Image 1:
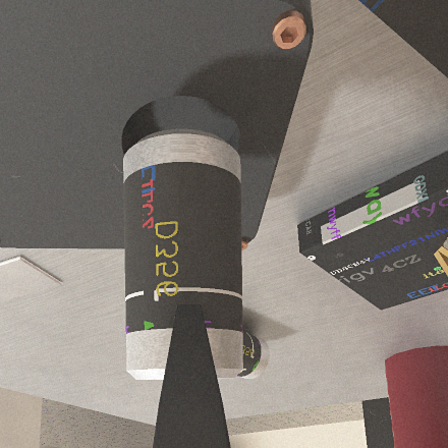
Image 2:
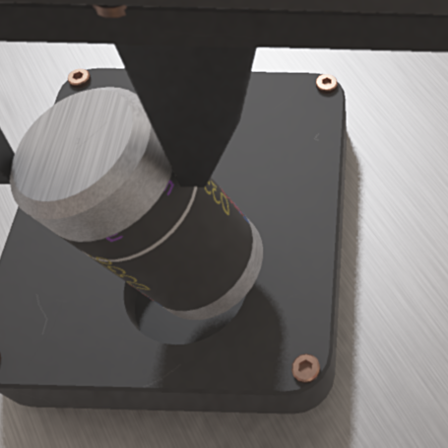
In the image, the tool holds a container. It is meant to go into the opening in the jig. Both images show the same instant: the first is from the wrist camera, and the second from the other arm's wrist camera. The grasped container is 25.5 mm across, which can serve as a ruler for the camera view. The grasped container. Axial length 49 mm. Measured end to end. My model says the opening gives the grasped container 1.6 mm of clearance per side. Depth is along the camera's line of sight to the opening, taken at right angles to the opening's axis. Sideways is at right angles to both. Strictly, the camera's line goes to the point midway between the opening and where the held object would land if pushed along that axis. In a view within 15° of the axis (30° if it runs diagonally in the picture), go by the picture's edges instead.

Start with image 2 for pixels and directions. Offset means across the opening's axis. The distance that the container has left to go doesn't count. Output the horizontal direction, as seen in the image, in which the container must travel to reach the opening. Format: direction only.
left
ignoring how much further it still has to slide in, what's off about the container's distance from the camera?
it's too close
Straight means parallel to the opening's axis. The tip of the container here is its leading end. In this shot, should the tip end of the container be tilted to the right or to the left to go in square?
It should be tilted to the left.
